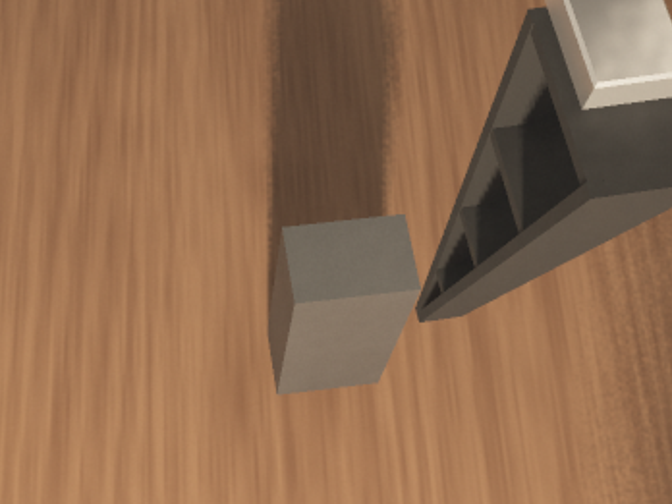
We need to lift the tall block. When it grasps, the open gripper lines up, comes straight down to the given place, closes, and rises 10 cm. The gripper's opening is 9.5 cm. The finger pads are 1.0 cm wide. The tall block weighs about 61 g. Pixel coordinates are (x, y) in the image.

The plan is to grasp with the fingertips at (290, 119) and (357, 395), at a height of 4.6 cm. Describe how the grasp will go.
It's held firmly, and lifts cleanly.
